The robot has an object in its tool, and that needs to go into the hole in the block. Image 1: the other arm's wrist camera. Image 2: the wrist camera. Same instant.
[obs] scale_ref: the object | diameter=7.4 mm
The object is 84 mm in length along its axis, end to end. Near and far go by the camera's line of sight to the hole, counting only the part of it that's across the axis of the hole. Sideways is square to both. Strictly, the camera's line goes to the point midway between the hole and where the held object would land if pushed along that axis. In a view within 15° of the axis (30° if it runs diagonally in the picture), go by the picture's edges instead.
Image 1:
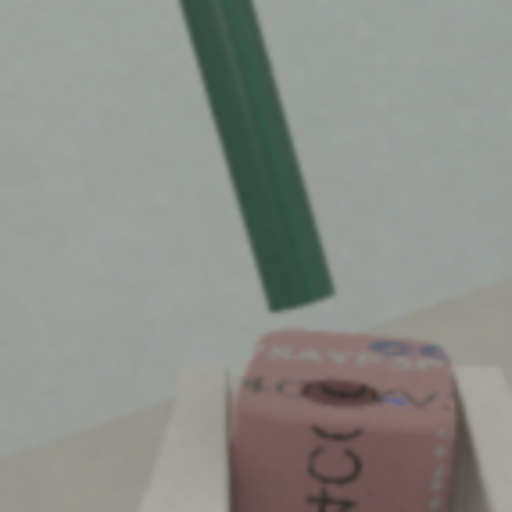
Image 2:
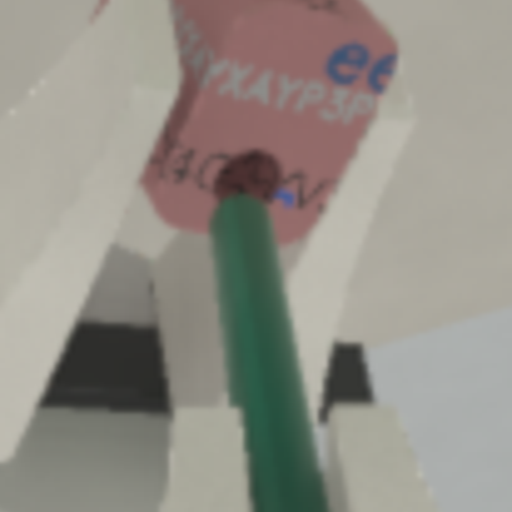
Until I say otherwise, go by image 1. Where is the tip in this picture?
(302, 301)
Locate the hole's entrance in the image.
(339, 392)
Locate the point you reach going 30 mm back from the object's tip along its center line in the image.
(222, 24)
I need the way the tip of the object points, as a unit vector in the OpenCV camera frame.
[0.28, 0.95, 0.11]
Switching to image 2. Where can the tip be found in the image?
(240, 224)
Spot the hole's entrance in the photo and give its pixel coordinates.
(248, 181)
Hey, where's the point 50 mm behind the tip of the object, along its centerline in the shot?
(272, 430)
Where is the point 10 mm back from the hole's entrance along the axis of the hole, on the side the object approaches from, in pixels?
(276, 226)
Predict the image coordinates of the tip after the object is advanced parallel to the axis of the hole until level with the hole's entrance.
(213, 179)
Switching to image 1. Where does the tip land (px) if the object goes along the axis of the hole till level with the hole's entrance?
(296, 391)
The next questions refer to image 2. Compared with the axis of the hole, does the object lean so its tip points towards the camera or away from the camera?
Away
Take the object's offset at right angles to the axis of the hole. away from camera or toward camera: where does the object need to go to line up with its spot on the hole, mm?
away from camera, 3 mm
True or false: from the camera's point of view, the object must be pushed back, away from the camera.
True
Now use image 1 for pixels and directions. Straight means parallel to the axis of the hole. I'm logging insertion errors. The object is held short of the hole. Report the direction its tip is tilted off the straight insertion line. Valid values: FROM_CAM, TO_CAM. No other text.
TO_CAM
